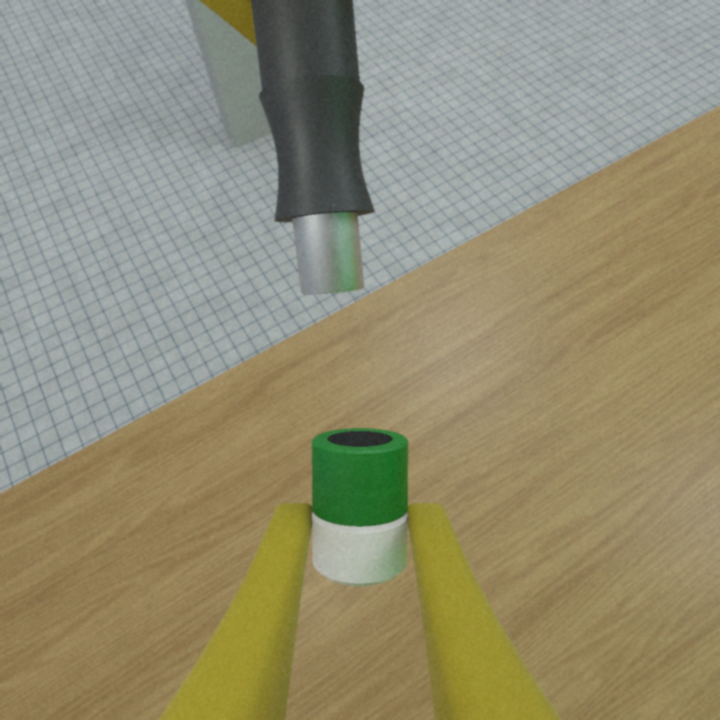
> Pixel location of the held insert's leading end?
(332, 291)
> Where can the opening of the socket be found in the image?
(360, 438)
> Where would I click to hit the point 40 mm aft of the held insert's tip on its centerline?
(304, 22)
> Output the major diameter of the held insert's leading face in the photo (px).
60 px
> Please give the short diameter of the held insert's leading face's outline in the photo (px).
4 px
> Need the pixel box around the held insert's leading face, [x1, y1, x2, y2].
[302, 287, 362, 294]
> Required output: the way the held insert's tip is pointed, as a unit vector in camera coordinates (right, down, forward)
[0.10, 0.98, 0.20]
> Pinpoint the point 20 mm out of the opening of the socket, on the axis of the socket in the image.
(360, 328)
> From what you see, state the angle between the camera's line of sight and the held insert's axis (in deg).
87°
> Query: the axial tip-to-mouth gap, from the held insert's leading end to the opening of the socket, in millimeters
26.3 mm
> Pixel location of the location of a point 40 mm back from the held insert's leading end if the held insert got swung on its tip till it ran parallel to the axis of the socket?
(331, 34)
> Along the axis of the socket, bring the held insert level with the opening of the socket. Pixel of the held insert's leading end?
(333, 448)
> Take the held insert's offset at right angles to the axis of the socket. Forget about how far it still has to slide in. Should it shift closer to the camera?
No
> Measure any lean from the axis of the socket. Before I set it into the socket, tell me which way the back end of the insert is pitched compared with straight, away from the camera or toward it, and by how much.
Toward the camera by 6°
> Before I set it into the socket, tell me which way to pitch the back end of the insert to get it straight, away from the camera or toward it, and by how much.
Away from the camera by 6°
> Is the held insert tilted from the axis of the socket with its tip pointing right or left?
Right
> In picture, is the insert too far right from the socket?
No
